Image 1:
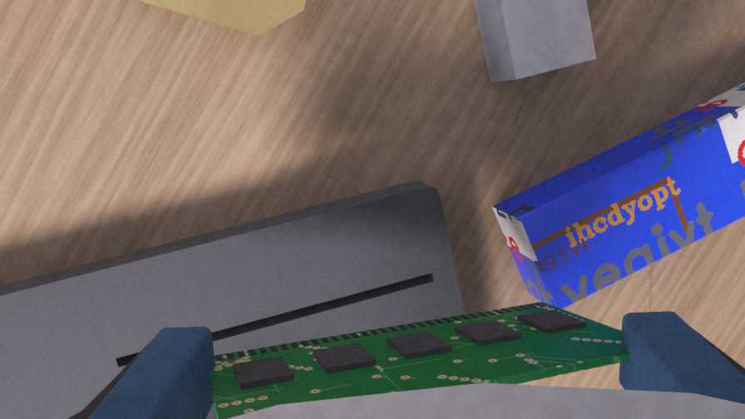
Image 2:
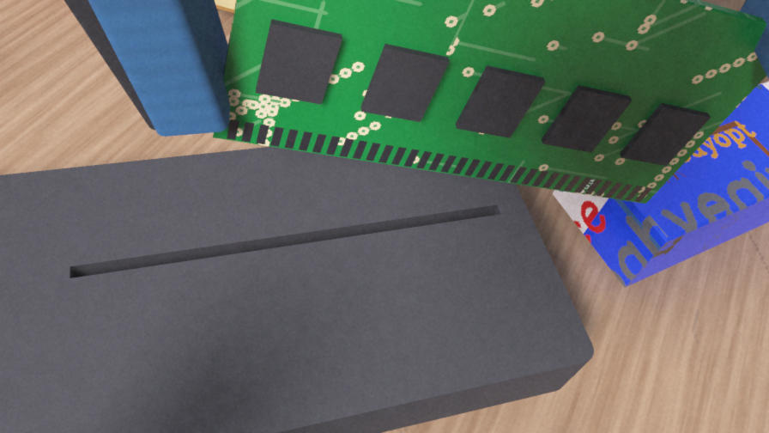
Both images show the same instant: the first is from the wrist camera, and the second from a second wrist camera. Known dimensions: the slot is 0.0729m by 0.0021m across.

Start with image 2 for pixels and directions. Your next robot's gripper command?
Swing the held board's tail end 9 degrees to the left and 7 degrees nearer to the camera, pivoting on its leading end. Twist it 10 degrees anticlockwise, as seen from its tail end. Shift the held board 21.0 mm to the left and 7.0 mm nearer to the camera. Then slide it straight in.

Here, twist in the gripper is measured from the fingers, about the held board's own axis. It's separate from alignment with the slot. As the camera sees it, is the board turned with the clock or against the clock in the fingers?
against

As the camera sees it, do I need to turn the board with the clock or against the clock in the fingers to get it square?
with

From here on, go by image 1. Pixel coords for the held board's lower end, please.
(388, 330)

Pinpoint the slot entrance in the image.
(279, 318)

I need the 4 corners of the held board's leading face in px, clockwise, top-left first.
(213, 355), (535, 302), (536, 309), (214, 363)

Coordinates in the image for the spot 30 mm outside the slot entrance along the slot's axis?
(279, 374)

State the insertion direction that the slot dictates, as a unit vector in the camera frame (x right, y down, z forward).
[-0.15, -0.16, 0.98]

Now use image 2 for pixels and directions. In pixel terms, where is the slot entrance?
(304, 238)

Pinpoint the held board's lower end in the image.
(452, 171)

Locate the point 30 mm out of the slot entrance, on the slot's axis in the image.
(315, 112)

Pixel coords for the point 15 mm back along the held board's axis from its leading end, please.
(494, 98)

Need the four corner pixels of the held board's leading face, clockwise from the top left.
(224, 132), (634, 196), (638, 203), (223, 140)

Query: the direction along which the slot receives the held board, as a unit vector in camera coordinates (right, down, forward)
[-0.15, 0.58, 0.80]

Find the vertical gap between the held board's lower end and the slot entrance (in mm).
17.0

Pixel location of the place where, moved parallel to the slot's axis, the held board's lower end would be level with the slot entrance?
(430, 232)

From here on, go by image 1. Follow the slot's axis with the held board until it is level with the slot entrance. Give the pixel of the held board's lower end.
(375, 304)

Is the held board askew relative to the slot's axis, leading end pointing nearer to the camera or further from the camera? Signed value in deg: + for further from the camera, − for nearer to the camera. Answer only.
3

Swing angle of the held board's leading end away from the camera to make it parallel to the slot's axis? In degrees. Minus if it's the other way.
-3
